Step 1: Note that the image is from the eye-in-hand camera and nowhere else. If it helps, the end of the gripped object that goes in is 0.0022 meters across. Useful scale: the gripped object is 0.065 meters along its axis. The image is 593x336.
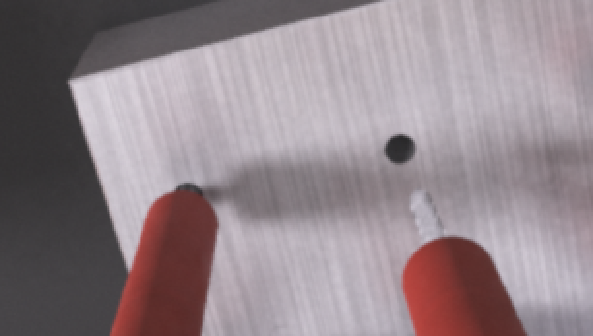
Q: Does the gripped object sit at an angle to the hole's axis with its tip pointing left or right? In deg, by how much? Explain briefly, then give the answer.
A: Tip at x=416, y=189
30 mm back along its center line: x=463, y=320
If it were straight, that would be at x=446, y=327
The difference has a component of 18.7 px right
At about 12.94 px/mm, that's 18.7 / 12.94 = 1.4 mm
Its rear end leans asin(1.4 / 30) = 3° that way, so its tip points left
So: Left, 3°
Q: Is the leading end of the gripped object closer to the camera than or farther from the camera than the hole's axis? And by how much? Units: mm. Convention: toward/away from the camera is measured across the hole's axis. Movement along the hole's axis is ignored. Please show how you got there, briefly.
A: Tip at x=416, y=189, hole at x=400, y=149
Gap along the axis ≈ 11.0 mm
Pushed straight in, it lands at x=408, y=152
Its miss has a component of 5.2 px farther from the camera
Scale that way ≈ 8.63 px/mm
Offset = 5.2 / 8.63 = 0.6 mm
So: Farther, 0.6 mm
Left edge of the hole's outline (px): x=384, y=152
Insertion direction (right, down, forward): [0.12, -0.44, 0.89]
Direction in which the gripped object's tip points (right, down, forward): [0.08, -0.42, 0.91]
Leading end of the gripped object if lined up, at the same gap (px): x=407, y=185
